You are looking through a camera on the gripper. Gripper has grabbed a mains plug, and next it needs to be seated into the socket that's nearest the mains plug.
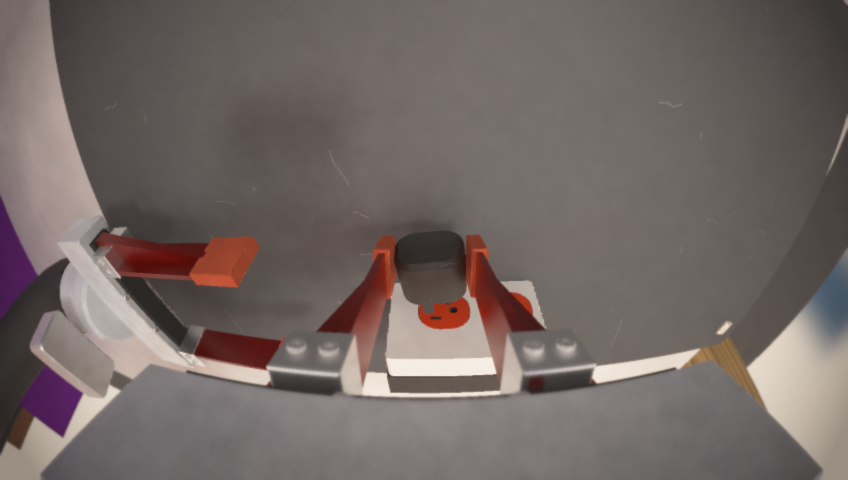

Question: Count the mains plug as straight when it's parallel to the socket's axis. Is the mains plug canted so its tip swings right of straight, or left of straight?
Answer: Right

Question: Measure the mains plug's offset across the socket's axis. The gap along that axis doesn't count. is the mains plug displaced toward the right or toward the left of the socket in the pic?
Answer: toward the left

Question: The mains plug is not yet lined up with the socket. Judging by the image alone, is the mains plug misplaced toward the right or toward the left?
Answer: Toward the left

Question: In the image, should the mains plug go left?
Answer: No

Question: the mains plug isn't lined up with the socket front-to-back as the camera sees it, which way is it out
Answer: forward, toward the camera

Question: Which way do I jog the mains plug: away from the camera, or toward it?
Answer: away

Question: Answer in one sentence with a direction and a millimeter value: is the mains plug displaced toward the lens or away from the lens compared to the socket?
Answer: It is displaced 3.3 mm toward the lens.

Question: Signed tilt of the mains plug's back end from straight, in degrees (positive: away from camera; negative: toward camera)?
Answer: -8°
